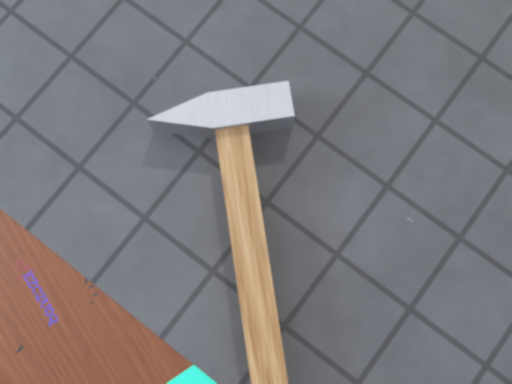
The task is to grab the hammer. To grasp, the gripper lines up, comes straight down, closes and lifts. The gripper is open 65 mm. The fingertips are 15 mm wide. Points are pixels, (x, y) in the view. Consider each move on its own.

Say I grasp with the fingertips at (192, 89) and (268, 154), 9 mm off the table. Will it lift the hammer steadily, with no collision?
Yes.

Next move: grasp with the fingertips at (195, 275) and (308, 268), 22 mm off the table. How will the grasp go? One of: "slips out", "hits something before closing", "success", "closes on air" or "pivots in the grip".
closes on air

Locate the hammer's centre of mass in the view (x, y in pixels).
(236, 127)

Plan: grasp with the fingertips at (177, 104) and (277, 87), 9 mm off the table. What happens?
A finger hits the hammer on the way in.

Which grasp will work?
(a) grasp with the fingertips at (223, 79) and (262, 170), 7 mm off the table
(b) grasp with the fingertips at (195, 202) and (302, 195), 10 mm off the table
(b)

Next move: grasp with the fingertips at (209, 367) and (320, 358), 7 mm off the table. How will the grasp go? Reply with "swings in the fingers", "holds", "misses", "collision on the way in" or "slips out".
swings in the fingers
